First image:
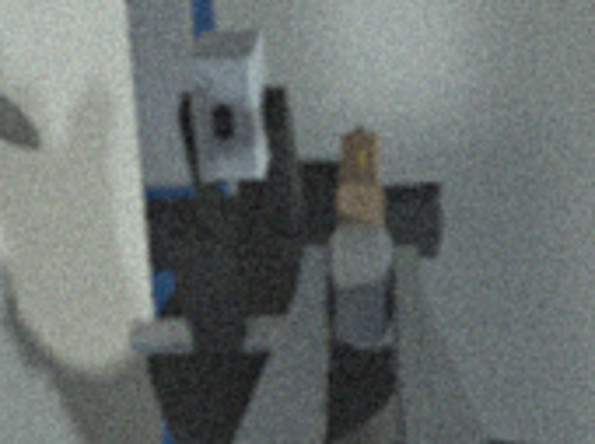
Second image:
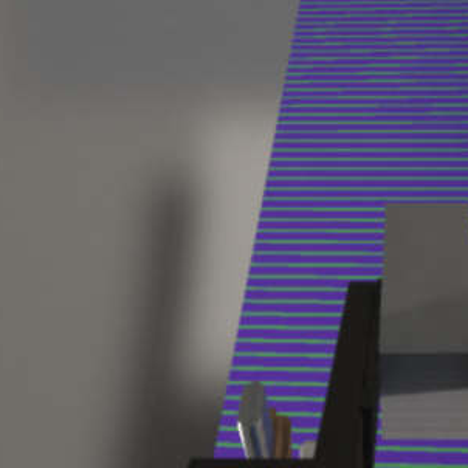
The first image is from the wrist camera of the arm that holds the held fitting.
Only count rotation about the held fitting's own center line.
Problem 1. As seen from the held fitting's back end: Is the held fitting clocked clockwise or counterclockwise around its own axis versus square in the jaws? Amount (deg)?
0 degrees
